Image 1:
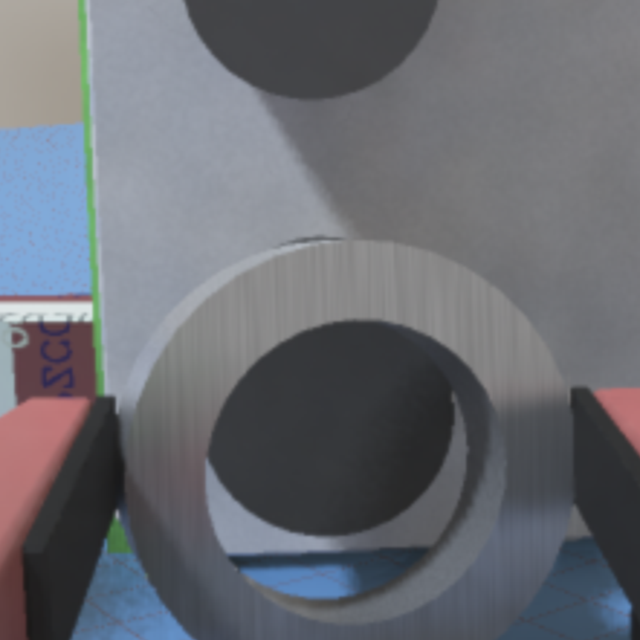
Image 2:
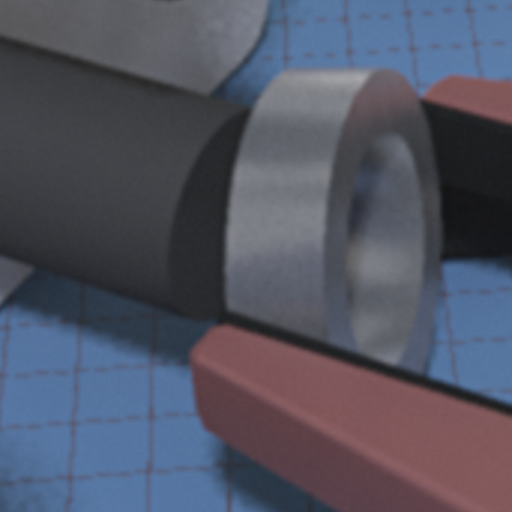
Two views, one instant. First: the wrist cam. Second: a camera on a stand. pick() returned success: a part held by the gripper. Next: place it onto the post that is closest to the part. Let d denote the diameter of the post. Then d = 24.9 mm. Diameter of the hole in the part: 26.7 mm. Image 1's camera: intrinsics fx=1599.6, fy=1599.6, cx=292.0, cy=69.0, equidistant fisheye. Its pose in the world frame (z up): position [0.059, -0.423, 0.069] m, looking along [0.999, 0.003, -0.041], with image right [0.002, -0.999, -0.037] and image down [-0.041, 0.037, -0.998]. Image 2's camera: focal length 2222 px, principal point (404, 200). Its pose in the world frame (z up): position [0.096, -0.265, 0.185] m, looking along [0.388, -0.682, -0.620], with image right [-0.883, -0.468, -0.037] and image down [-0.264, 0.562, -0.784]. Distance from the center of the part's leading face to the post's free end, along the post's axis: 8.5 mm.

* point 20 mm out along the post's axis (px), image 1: (331, 476)
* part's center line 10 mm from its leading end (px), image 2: (379, 250)
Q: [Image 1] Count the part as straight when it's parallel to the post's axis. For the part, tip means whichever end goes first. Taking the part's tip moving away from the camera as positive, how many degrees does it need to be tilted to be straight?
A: -7.9°
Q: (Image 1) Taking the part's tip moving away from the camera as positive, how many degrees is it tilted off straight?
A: 7.9°
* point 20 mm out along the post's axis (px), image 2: (385, 265)
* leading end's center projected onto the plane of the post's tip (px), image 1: (327, 433)
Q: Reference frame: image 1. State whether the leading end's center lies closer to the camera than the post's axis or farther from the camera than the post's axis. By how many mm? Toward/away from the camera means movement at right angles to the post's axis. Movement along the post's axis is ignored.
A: farther, 1.7 mm
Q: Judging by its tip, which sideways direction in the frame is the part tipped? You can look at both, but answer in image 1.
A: Left
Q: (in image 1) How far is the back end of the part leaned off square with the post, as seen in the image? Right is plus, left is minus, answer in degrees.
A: 13.0°
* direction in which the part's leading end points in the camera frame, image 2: [-0.95, -0.02, 0.31]
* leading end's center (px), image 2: (294, 248)
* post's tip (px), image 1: (327, 417)
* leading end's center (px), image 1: (329, 457)
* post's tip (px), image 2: (228, 216)
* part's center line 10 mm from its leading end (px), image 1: (356, 472)
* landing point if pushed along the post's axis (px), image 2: (229, 228)
